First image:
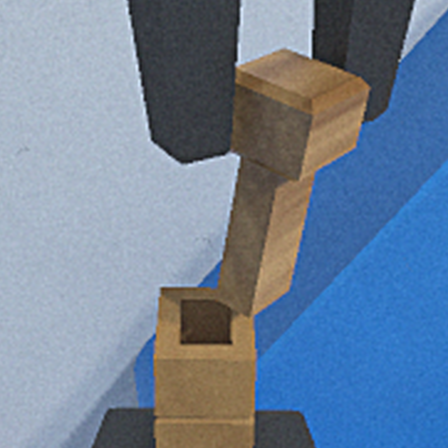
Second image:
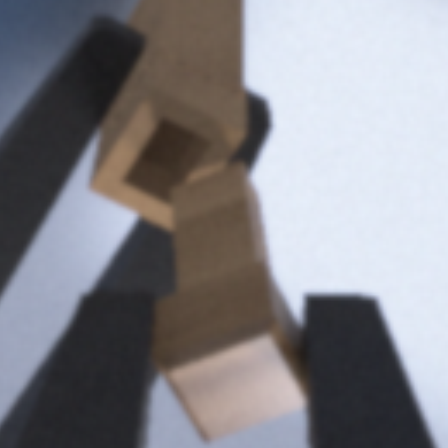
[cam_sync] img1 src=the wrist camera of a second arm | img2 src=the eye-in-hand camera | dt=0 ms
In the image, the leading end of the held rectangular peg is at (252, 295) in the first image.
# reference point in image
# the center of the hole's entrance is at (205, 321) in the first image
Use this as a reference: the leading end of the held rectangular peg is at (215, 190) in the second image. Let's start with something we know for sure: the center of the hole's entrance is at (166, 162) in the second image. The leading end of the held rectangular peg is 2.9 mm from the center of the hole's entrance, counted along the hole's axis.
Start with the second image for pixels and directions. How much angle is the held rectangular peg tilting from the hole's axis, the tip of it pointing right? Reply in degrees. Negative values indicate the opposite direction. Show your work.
Tip at (215, 190)
20 mm back along its center line: (231, 324)
If it were straight, that would be at (210, 307)
The difference has a component of 21.9 px right
At about 10.97 px/mm, that's 21.9 / 10.97 = 2.0 mm
Its tail end leans asin(2.0 / 20) = 6° that way, so its tip points left
=> -6

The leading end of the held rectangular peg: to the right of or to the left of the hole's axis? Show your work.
Tip at (215, 190), hole at (166, 162)
Gap along the axis ≈ 2.9 mm
Pushed straight in, it lands at (215, 176)
Its miss has a component of 50.3 px right
Scale that way ≈ 9.42 px/mm
Offset = 50.3 / 9.42 = 5.3 mm
=> right

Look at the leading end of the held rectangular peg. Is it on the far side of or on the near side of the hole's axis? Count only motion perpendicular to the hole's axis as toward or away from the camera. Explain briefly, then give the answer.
The second image: tip at (215, 190), hole at (166, 162)
The first image: tip at (252, 295), hole at (205, 321)
Let g be the gap along the axis, d the offset away from the second image's camera, and s the offset to the right in the second image
s ≈ 5.3 mm
In the second image it looks 2.4 mm out along the axis: 0.51 g + 0.86 d - 0.03 s = 2.4
In the first image it looks 3.0 mm out along the axis: 0.82 g - 0.51 d + 0.25 s = 3.0
Solving: g = 2.8 mm, d = 1.3 mm
=> far side

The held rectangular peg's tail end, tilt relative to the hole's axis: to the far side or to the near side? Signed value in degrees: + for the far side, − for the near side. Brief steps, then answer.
Tip at (215, 190)
20 mm back along its center line: (231, 324)
If it were straight, that would be at (210, 307)
The difference has a component of 17.6 px to the far side
At about 9.11 px/mm, that's 17.6 / 9.11 = 1.9 mm
Its tail end leans asin(1.9 / 20) = 5° that way, so its tip points to the near side
=> 5

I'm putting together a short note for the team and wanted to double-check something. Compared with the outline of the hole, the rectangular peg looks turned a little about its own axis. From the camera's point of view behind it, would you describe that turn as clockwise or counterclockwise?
Clockwise

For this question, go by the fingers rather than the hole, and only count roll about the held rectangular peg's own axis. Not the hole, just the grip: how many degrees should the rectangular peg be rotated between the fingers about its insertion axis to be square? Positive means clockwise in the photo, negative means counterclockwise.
23°

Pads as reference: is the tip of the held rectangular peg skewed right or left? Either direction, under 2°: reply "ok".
left

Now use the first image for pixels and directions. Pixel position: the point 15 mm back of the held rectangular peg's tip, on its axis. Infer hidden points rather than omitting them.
(275, 183)

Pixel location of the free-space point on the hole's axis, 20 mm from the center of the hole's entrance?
(206, 165)

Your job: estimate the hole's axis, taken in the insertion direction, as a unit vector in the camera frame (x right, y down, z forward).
[0.00, 0.89, 0.45]

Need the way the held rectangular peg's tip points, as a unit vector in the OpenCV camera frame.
[-0.13, 0.86, 0.49]

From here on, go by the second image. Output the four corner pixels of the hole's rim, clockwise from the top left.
(162, 116), (212, 142), (169, 206), (120, 182)

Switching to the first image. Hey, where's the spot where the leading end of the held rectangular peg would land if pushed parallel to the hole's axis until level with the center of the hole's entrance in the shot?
(251, 316)

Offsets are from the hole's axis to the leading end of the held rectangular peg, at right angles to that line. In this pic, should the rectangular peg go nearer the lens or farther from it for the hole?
Nearer

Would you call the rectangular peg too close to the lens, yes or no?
No
